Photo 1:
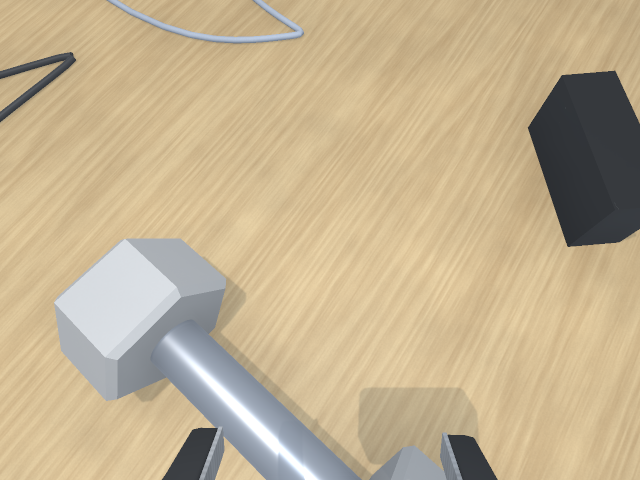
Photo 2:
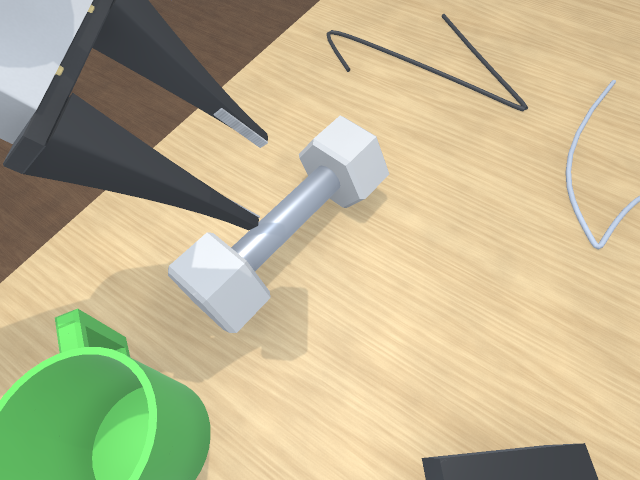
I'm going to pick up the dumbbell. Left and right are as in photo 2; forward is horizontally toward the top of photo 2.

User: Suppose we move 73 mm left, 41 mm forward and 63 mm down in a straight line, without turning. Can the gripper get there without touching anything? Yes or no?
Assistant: Yes
